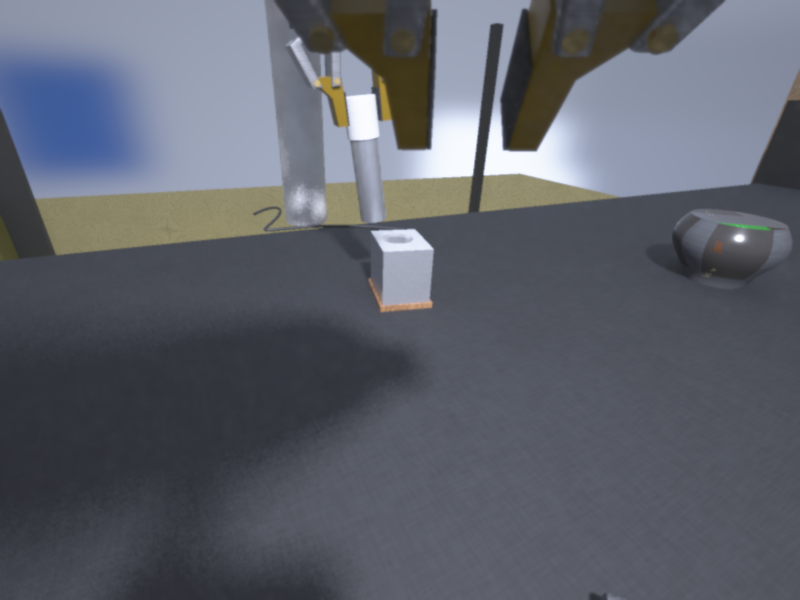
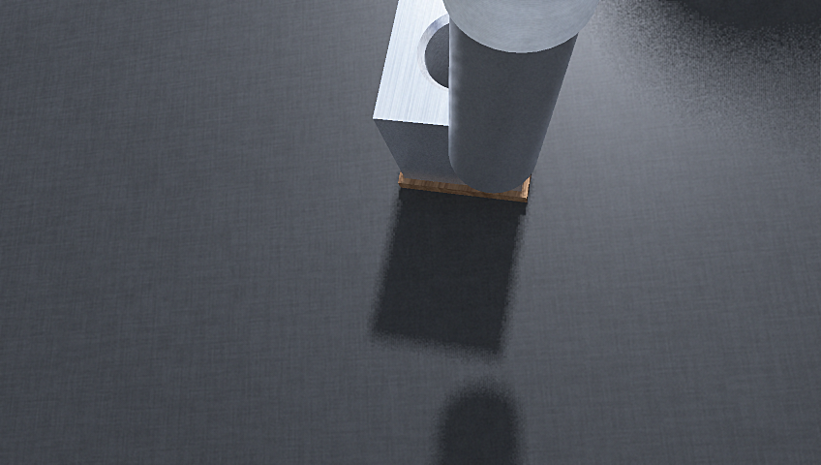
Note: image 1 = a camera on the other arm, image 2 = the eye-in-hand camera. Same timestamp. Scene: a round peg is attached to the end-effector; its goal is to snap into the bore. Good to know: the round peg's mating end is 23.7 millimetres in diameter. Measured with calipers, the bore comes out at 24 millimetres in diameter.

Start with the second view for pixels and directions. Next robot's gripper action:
Tilt the round peg's upper end 8 deg to the left, pivoting on its tip. Move the round peg 3 mm to the left and 37 mm away from the viewer. Then push it straight in.
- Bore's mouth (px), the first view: [397, 238]
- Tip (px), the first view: [373, 218]
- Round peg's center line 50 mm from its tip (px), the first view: [366, 163]
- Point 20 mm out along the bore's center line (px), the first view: [398, 216]
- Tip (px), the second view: [493, 151]
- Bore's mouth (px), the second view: [463, 50]
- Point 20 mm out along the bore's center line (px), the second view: [454, 10]
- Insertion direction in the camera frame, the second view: [0.18, 0.29, 0.94]
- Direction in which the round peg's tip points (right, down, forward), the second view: [0.05, 0.29, 0.96]
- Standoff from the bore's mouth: 9 mm
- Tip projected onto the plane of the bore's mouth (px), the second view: [495, 163]
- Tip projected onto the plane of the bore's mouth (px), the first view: [373, 227]
